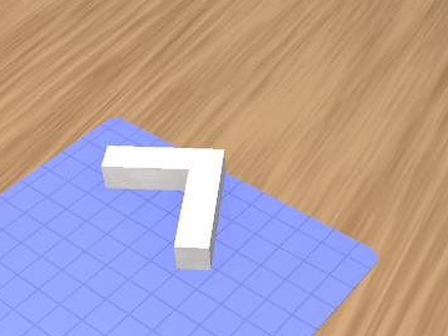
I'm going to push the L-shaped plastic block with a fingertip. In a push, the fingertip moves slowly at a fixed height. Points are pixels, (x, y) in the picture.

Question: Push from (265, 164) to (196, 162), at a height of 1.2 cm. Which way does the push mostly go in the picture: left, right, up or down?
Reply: left

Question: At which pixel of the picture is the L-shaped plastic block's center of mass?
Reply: (180, 190)

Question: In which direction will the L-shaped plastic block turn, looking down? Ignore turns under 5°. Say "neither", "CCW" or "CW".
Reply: CCW
